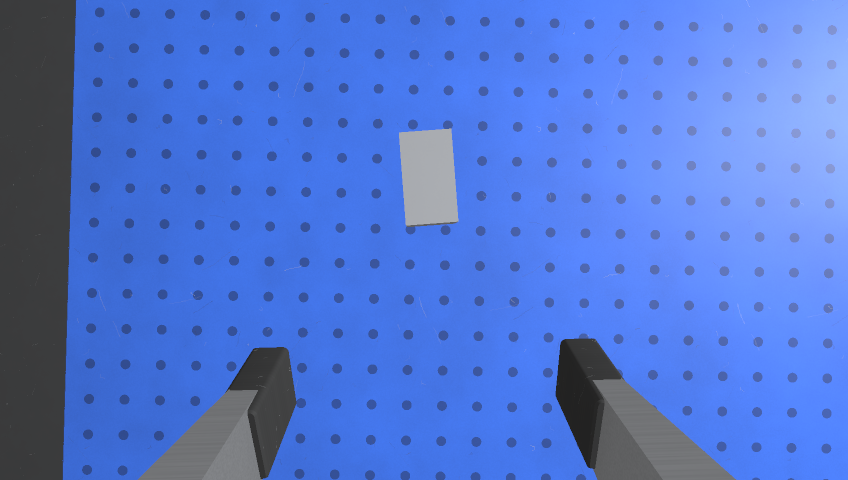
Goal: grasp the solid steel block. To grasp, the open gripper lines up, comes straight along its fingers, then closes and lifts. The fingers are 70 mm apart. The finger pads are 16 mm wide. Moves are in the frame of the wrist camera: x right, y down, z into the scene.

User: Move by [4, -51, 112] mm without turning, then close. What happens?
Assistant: It's held firmly, and lifts cleanly.

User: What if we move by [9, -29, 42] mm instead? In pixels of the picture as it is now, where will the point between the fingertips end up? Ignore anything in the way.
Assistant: [449, 258]
